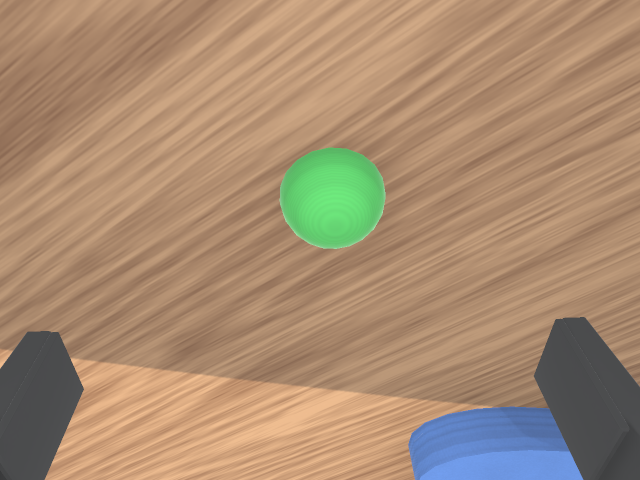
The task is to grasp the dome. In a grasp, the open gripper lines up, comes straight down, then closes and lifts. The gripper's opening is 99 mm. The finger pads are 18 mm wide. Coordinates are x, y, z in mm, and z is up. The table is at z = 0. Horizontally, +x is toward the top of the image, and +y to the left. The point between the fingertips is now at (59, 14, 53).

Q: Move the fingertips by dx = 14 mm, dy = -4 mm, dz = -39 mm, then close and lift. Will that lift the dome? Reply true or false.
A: false

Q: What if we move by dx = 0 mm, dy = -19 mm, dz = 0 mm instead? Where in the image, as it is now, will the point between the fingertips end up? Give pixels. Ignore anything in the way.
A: (399, 352)

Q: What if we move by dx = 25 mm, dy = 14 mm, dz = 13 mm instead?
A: (221, 313)

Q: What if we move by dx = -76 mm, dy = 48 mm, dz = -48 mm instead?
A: (184, 396)

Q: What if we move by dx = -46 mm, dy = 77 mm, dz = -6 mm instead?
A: (29, 461)
